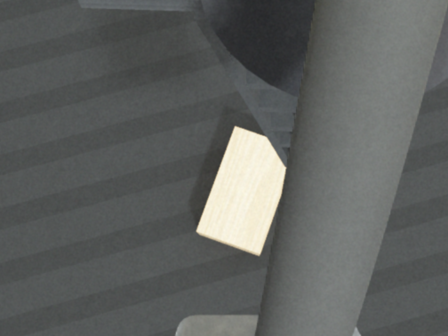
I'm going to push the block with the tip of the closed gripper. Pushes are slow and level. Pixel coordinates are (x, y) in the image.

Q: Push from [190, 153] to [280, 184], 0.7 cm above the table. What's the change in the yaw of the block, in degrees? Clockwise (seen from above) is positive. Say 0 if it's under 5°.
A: 55
